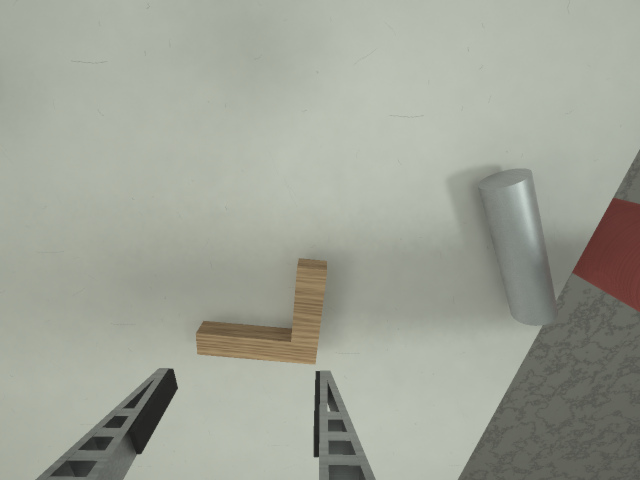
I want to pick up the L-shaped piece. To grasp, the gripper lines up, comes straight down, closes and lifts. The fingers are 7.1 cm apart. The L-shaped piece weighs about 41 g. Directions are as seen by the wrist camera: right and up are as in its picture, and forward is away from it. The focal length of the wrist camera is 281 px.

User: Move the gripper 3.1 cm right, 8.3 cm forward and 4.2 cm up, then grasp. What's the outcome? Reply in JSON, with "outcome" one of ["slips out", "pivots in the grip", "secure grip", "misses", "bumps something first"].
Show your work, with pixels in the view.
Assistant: Open fingertips: [266, 274] and [355, 276]
Their height above the table: 0.8 cm
Way in: clear.
The fingers overlap it by 0.9 cm from their tips.
Width at the pads: 2.3 cm
Once gripped, the pads press on it about 5° from head-on.
Weight: about 41 g
Center of mass: [278, 326], 5.8 cm horizontally from the middle of where it's gripped
The pads can hold that.
Answer: {"outcome": "secure grip"}

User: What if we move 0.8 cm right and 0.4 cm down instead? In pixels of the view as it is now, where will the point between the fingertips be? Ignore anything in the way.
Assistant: [262, 386]

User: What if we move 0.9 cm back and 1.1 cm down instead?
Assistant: [241, 410]

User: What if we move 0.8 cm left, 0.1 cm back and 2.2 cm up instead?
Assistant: [229, 337]

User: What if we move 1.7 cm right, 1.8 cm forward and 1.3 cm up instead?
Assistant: [283, 340]
